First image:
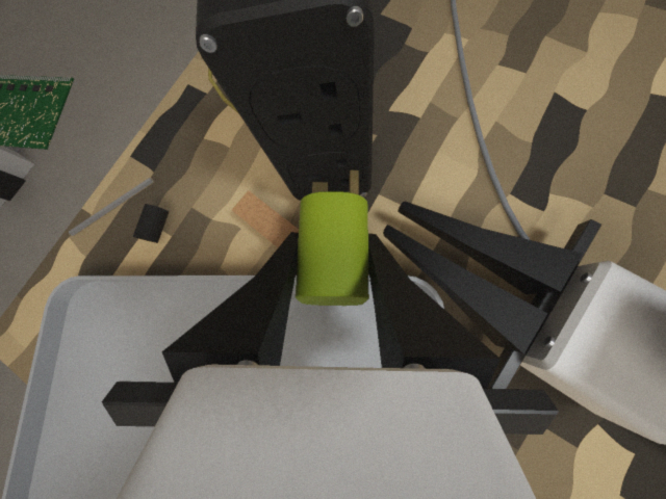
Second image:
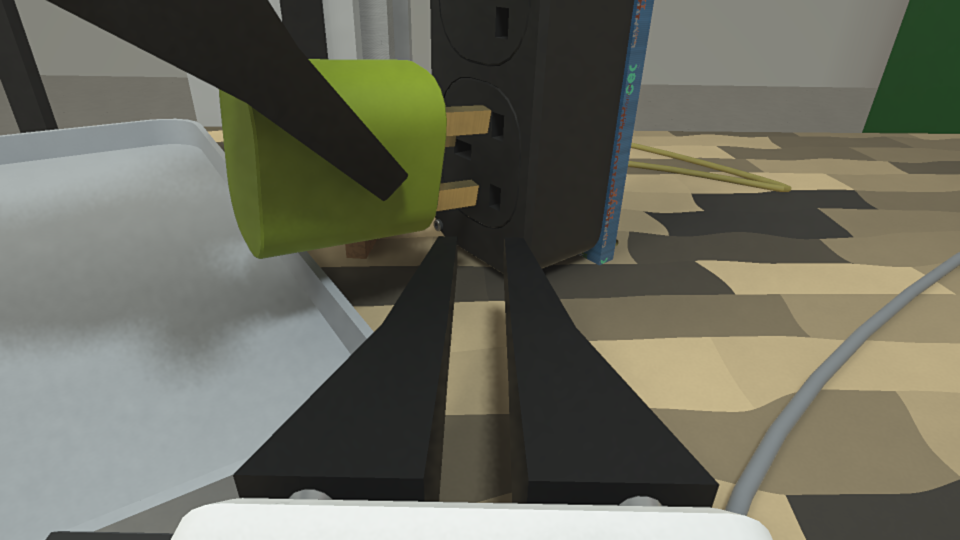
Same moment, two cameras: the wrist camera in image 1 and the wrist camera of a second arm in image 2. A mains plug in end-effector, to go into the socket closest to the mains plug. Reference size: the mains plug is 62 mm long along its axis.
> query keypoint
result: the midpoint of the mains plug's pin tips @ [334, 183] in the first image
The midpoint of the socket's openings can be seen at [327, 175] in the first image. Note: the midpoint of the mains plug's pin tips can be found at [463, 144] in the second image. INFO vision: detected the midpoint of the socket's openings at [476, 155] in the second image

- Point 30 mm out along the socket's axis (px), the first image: [330, 226]
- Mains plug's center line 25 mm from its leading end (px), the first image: [333, 227]
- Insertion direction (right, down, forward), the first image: [-0.07, -0.97, 0.22]
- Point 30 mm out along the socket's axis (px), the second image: [393, 173]
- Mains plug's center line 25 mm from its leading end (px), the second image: [384, 151]
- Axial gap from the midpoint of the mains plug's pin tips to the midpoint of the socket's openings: 9 mm
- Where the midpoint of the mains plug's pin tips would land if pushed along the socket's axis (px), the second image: [486, 139]
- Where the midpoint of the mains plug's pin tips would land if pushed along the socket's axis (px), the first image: [333, 169]
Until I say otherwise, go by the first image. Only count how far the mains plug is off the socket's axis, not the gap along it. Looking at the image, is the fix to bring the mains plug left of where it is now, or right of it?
The fix is to bring it left.
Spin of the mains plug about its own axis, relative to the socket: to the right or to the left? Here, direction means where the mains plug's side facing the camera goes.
Right
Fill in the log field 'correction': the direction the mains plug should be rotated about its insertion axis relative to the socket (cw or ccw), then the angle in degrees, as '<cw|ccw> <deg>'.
ccw 8
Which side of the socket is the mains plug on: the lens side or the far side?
the lens side
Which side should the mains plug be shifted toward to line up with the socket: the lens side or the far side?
the far side
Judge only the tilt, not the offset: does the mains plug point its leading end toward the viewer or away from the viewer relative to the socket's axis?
Away
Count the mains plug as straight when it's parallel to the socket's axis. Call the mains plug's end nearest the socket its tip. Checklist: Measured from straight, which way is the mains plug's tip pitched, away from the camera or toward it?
The tip is pitched 3° away from the camera.
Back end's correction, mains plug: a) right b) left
a
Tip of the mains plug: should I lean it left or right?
Left.
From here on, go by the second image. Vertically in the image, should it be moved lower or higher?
Lower
